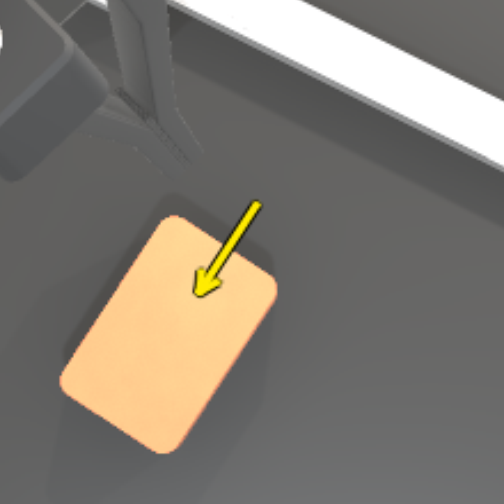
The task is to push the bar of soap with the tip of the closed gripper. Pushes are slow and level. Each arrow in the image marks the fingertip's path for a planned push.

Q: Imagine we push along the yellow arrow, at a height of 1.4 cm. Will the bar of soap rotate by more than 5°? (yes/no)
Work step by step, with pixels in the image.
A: The push goes from (256, 204) to (199, 292).
In the image, it goes mostly down.
The center of mass is at (170, 335).
The push's line passes through the center of mass.
Pushing down, through the center of mass, slides it with almost no turn.
Answer: no
